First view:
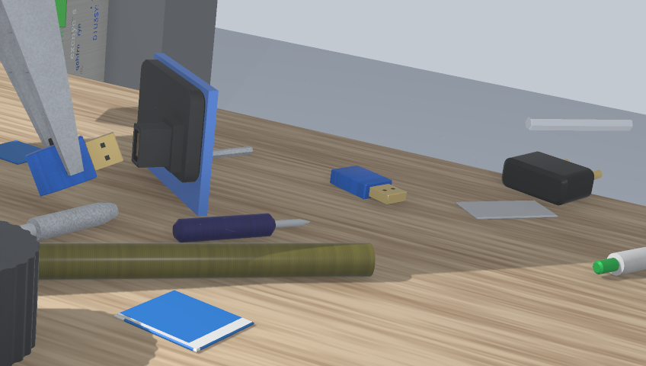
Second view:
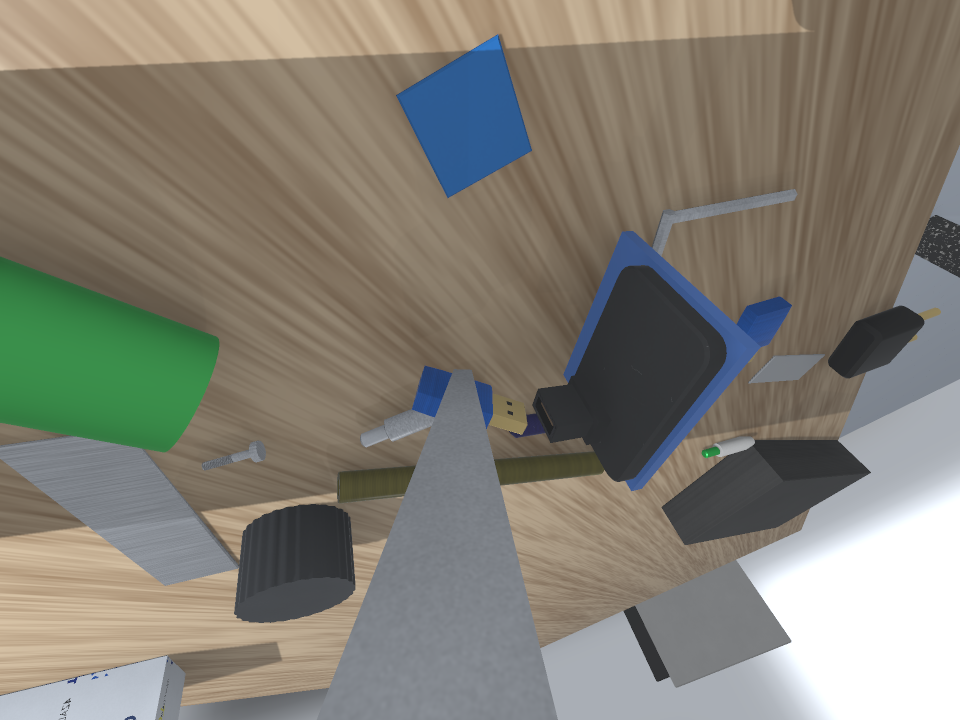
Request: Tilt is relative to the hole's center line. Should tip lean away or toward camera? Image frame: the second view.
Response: away
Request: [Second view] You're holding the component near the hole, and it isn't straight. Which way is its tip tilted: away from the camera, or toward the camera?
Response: toward
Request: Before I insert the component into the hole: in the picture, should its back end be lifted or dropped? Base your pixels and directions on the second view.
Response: Dropped
